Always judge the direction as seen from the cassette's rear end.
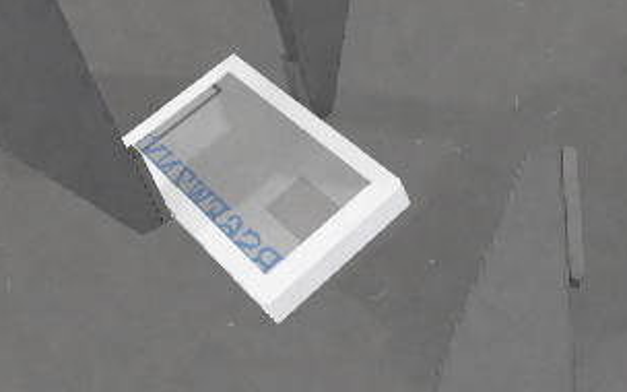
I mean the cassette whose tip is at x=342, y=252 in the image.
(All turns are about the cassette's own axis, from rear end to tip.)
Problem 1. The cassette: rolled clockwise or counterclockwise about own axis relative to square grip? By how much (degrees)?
clockwise, 9.0 degrees
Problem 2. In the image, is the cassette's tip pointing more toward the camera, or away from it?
toward
